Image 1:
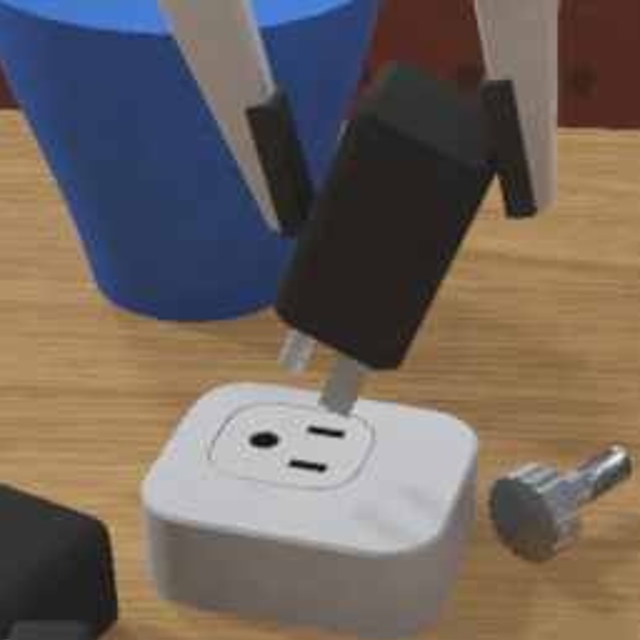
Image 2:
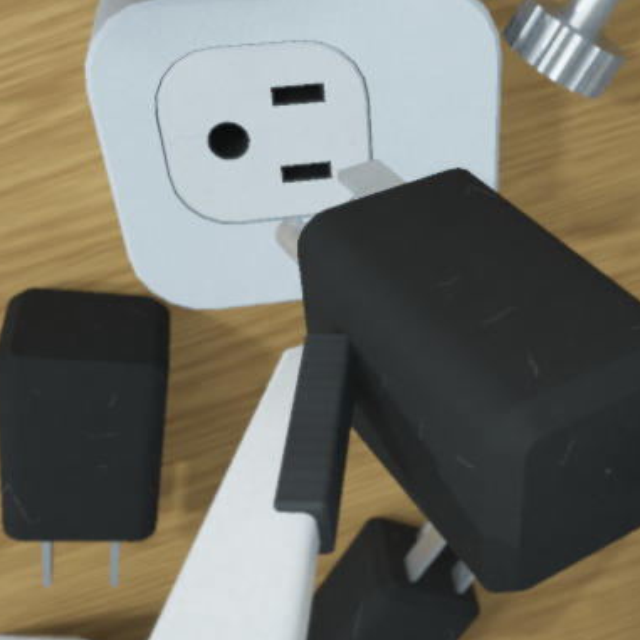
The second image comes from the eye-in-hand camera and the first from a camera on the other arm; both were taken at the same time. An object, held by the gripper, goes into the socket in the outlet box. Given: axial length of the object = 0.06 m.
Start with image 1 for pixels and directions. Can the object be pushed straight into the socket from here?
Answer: No. Swing the object's tail end 20° left and 8° away from the camera, pivoting on its tip. Move the object 5.1 mm left and 5.9 mm away from the camera. Then guide it straight in.
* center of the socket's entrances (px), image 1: [292, 444]
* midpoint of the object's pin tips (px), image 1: [317, 380]
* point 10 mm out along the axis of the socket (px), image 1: [291, 401]
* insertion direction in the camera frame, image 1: [-0.04, 0.75, 0.66]
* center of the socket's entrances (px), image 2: [268, 137]
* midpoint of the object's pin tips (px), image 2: [327, 218]
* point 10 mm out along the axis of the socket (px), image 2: [272, 168]
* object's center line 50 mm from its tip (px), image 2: [542, 426]
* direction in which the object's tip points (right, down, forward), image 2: [-0.54, -0.55, 0.63]
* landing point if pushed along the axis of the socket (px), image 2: [315, 158]
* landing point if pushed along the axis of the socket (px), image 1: [318, 461]
